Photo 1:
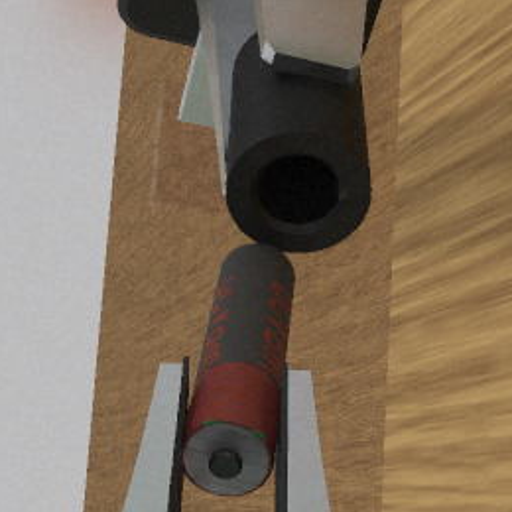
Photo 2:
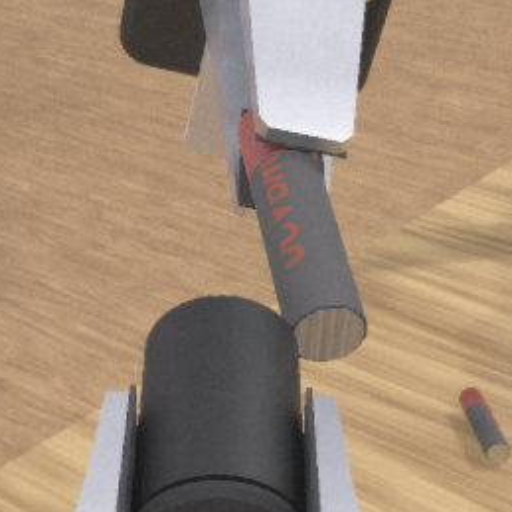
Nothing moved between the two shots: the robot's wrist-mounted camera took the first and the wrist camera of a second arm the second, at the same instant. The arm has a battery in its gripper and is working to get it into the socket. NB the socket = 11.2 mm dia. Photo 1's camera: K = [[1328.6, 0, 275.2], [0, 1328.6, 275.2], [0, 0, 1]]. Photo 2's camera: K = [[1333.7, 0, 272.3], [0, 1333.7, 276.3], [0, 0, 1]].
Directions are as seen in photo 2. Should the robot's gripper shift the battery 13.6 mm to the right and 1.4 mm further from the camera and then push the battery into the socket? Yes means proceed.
No. That move goes the wrong way. Tilt the battery's back end 8° to the right and 7° further from the camera, pivoting on its tip. Move the battery 13.6 mm to the left and 1.4 mm further from the camera. Then slide it straight in.
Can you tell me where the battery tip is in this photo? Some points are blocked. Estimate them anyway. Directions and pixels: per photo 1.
(257, 275)
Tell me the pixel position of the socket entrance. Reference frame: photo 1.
(298, 194)
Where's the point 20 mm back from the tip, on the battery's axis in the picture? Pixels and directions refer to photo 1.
(245, 349)
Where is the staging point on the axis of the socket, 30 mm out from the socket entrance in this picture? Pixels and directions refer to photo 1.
(300, 339)
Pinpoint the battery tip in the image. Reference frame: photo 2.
(328, 335)
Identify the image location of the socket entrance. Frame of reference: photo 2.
(221, 355)
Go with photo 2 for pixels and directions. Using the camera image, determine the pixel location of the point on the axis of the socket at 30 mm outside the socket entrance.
(224, 220)
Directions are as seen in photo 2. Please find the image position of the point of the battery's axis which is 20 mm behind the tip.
(300, 232)
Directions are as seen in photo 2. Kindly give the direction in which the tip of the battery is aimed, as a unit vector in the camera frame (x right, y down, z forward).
[0.17, 0.68, -0.71]
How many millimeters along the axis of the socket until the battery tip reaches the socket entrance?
1.7 mm
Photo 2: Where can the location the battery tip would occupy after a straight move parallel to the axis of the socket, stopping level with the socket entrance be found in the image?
(329, 344)
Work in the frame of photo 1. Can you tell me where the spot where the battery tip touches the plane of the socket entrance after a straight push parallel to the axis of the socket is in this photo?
(257, 268)
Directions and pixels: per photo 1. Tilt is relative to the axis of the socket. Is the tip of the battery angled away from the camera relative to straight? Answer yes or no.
yes
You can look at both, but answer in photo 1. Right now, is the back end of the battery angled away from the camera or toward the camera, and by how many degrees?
Toward the camera, 10 degrees
